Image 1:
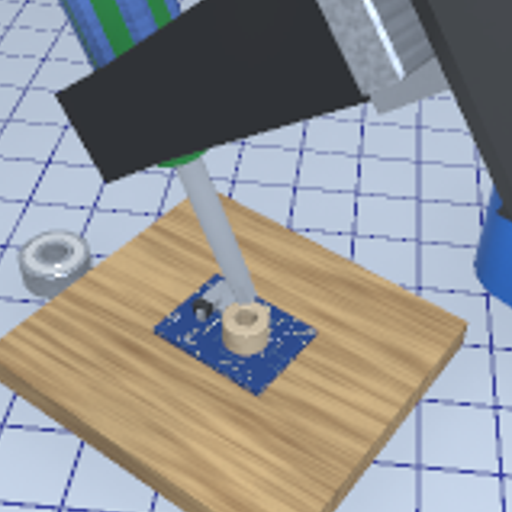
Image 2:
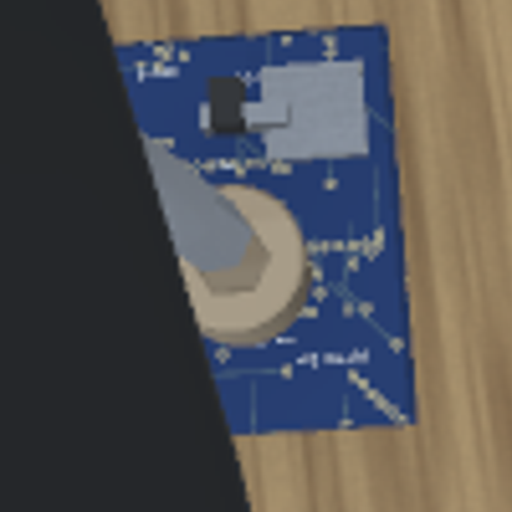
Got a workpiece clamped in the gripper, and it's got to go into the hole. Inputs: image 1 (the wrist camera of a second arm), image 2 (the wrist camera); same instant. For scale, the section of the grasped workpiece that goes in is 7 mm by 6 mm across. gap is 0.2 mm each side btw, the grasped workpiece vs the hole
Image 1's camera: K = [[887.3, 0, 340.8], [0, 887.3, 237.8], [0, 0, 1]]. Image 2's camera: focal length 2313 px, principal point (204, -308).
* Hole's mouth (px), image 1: (245, 316)
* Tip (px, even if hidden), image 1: (246, 296)
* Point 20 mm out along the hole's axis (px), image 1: (246, 268)
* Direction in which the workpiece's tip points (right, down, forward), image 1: [0.15, 0.60, 0.78]
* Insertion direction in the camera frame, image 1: [-0.08, 0.73, 0.68]
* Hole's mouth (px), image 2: (231, 255)
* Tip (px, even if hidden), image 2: (220, 238)
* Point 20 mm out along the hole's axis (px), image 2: (207, 211)
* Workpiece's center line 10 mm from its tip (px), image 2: (179, 208)
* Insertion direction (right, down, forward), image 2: [0.12, 0.42, 0.90]
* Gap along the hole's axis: 8.7 mm
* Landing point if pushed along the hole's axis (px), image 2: (231, 257)
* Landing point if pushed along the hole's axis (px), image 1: (246, 317)
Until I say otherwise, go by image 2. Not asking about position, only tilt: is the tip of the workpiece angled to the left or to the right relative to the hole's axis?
Right
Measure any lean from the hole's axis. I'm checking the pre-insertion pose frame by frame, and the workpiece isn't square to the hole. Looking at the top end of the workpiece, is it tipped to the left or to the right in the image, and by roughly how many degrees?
To the left, about 16°
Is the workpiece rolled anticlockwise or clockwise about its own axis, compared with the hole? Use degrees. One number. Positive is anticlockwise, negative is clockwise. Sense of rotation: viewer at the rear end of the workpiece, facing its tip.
1
